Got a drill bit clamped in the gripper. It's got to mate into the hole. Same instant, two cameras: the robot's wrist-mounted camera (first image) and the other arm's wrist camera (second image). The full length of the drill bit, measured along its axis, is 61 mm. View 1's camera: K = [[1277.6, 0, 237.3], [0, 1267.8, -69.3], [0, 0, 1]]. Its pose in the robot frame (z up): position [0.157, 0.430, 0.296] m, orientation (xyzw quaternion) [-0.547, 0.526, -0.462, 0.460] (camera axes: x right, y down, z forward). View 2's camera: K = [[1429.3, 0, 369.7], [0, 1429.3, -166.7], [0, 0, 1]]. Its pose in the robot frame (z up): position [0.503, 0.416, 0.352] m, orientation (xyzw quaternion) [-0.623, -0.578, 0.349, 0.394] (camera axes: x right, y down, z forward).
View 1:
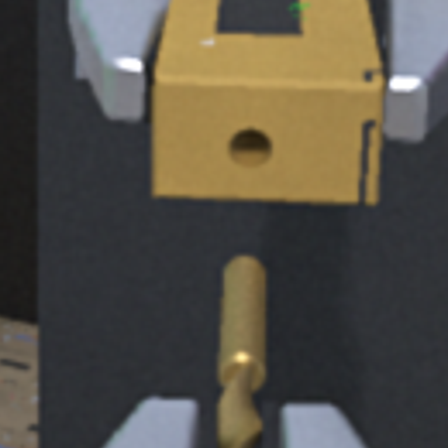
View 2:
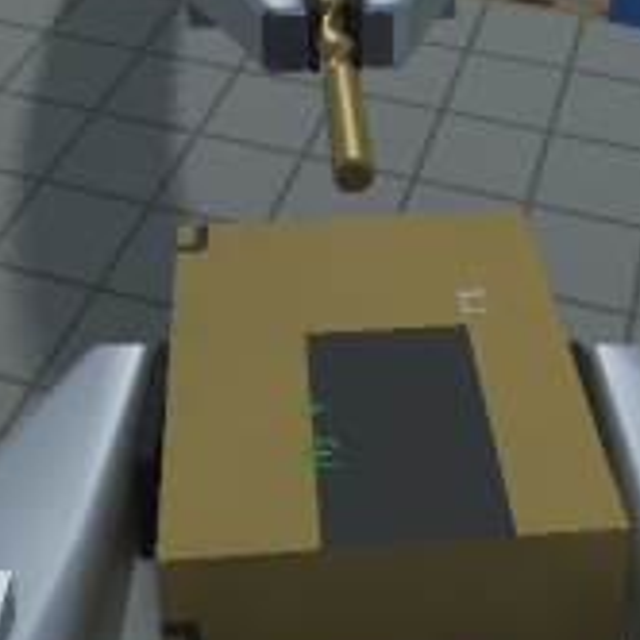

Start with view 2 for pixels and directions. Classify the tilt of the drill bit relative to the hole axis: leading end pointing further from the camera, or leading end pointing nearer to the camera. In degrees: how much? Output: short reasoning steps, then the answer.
Leading end at [354, 178]
50 mm back along its center line: [331, 11]
If it were straight, that would be at [332, 25]
The difference has a component of 13.2 px nearer to the camera
At about 5.12 px/mm, that's 13.2 / 5.12 = 2.6 mm
Its tail end leans asin(2.6 / 50) = 3° that way, so its leading end points further from the camera
So: Further, 3°

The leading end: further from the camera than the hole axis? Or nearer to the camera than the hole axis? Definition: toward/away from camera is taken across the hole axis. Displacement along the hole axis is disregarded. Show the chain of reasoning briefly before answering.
View 2: leading end at [354, 178], hole at [374, 304]
View 1: leading end at [244, 272], hole at [250, 148]
Let g be the gap along the axis, d the offset away from view 2's camera, and s the offset to the right in view 2
s ≈ -0.2 mm
In view 2 it looks 17.5 mm out along the axis: 0.6 g - 0.8 d = 17.5
In view 1 it looks 18.8 mm out along the axis: 0.45 g + 0.89 d - 0.11 s = 18.8
Solving: g = 34.2 mm, d = 3.8 mm
So: Further
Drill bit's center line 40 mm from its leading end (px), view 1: [239, 436]
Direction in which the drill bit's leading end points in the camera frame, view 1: [0.02, -0.24, 0.97]
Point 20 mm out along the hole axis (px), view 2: [361, 210]
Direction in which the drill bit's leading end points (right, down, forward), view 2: [0.09, 0.36, -0.93]
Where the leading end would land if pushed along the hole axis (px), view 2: [376, 331]
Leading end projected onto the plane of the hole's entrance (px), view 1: [248, 168]

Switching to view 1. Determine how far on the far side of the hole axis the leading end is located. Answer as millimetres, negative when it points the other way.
3.9
